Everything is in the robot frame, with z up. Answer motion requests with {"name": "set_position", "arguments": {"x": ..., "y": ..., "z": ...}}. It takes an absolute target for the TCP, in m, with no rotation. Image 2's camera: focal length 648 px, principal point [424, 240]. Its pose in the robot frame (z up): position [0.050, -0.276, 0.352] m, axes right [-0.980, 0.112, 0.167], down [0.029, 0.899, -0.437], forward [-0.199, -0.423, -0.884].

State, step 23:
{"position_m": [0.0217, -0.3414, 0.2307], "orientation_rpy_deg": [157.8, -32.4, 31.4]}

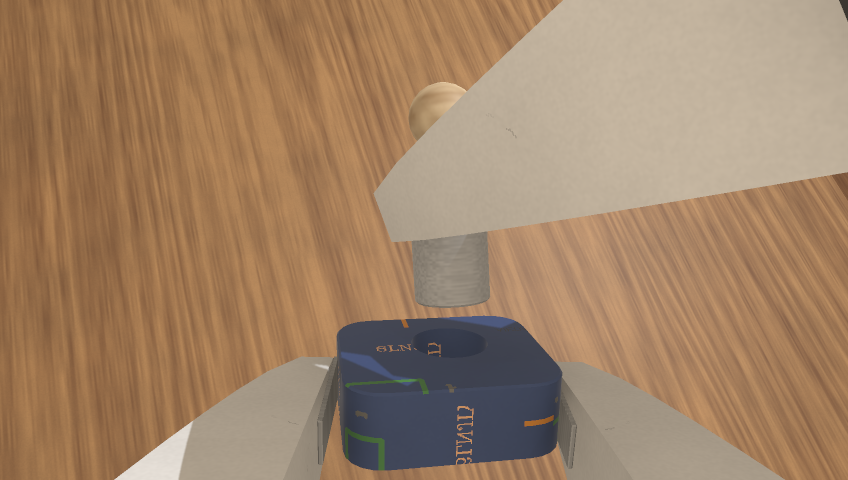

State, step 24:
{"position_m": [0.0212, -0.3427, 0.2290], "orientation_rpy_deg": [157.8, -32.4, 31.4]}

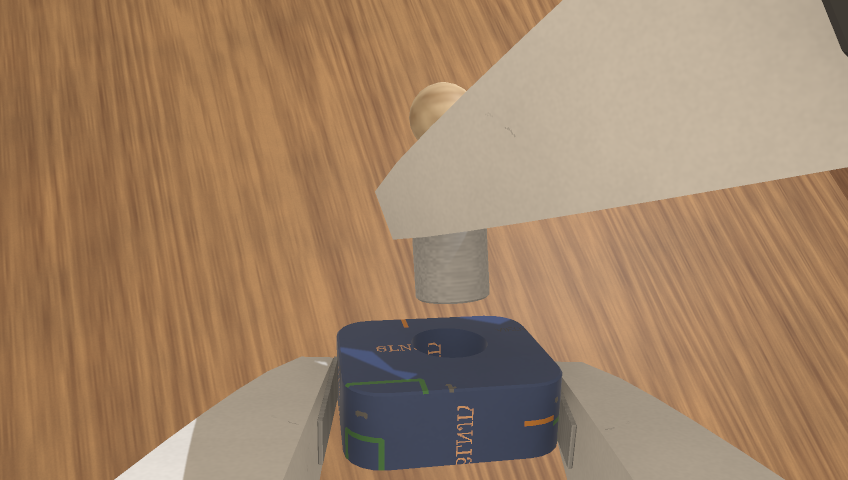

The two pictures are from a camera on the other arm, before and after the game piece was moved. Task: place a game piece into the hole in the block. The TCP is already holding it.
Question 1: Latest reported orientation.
[157.8, -32.4, 31.4]
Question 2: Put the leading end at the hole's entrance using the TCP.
{"name": "set_position", "arguments": {"x": 0.0212, "y": -0.3350, "z": 0.2205}}
